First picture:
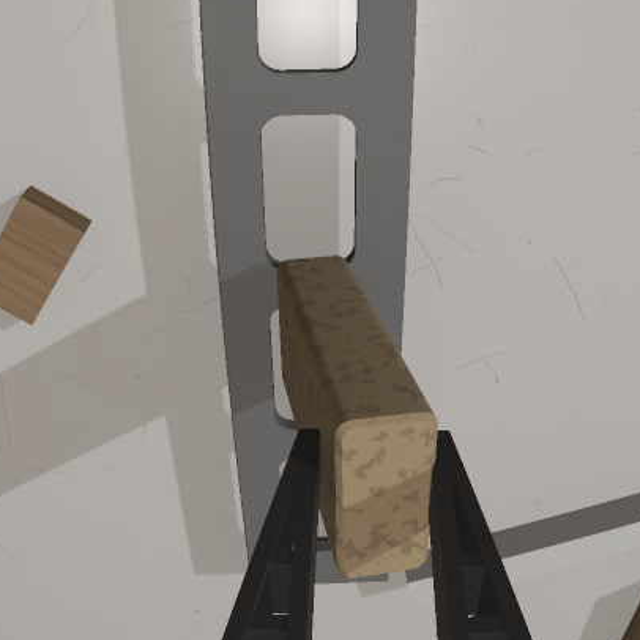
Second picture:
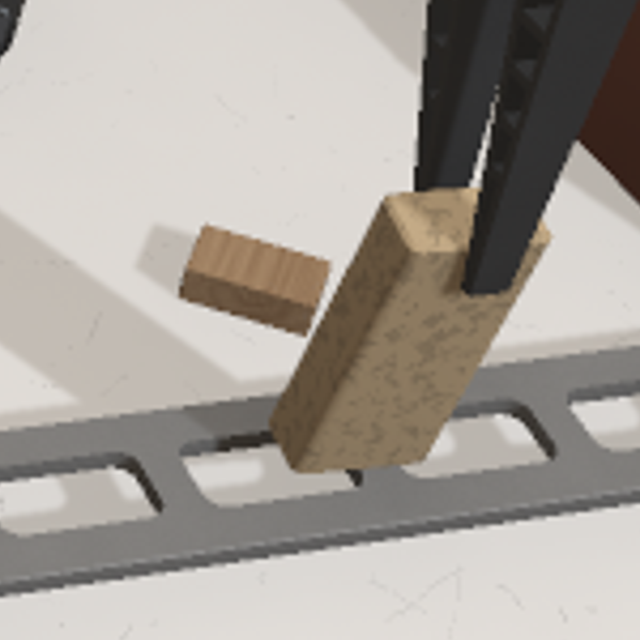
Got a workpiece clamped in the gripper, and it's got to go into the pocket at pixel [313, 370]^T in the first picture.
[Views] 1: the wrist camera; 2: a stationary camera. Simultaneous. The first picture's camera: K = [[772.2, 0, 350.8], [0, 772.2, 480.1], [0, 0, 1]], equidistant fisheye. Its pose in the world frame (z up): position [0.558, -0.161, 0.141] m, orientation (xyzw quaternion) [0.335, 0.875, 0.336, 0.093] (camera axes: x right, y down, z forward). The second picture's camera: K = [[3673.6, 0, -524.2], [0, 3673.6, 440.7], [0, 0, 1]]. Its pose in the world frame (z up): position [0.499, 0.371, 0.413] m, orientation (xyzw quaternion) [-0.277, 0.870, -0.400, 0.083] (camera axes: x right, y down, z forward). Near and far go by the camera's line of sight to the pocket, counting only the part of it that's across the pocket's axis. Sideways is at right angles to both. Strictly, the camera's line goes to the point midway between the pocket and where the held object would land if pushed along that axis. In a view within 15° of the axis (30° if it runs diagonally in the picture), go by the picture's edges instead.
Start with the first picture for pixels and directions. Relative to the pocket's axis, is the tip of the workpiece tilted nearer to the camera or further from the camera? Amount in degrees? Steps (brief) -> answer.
Tip at (312, 320)
50 mm back along its center line: (376, 481)
If it were straight, that would be at (321, 503)
The difference has a component of 16.5 px nearer to the camera
At about 5.66 px/mm, that's 16.5 / 5.66 = 2.9 mm
Its back end leans asin(2.9 / 50) = 3° that way, so its tip points further from the camera
Answer: 3° further
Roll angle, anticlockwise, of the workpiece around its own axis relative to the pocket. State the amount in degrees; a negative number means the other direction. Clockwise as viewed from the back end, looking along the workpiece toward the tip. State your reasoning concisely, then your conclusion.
Across its tip, its midline runs from (282, 323) to (342, 317)
Matched to the pocket, that would run from (282, 323) to (342, 317)
So it's rolled about 0°
Answer: 0
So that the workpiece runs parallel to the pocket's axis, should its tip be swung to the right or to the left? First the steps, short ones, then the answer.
Tip at (312, 320)
50 mm back along its center line: (376, 481)
If it were straight, that would be at (321, 503)
The difference has a component of 56.0 px to the right
At about 7.57 px/mm, that's 56.0 / 7.57 = 7.4 mm
Its back end leans asin(7.4 / 50) = 9° that way, so its tip points to the left
Answer: Right
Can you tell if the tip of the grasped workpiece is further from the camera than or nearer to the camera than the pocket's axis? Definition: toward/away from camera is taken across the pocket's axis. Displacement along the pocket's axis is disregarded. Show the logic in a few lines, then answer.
The first picture: tip at (312, 320), pocket at (313, 370)
The second picture: tip at (345, 442), pocket at (271, 465)
Let g be the gap along the axis, d the offset away from the first picture's camera, and s the offset to the right in the first picture
s ≈ 0.4 mm
In the first picture it looks -9.2 mm out along the axis: 0.54 g + 0.84 d = -9.2
In the second picture it looks 7.0 mm out along the axis: 0.77 g - 0.38 d - 0.51 s = 7.0
Solving: g = 3.0 mm, d = -12.9 mm
Answer: Nearer
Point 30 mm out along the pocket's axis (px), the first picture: (317, 467)
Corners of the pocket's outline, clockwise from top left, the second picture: (172, 444), (329, 422), (371, 486), (211, 508)
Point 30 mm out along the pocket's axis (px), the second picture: (312, 327)
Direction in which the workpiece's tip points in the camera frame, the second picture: [-0.17, 0.64, 0.75]
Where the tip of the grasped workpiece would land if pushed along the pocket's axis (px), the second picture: (341, 456)
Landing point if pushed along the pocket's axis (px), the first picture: (312, 313)
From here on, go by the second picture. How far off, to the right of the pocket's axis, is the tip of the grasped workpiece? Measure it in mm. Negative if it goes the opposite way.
10.5
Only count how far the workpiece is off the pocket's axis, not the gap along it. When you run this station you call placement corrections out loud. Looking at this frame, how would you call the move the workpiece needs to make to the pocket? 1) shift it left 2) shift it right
1
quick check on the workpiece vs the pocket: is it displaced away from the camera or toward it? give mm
away from the camera, 7.5 mm
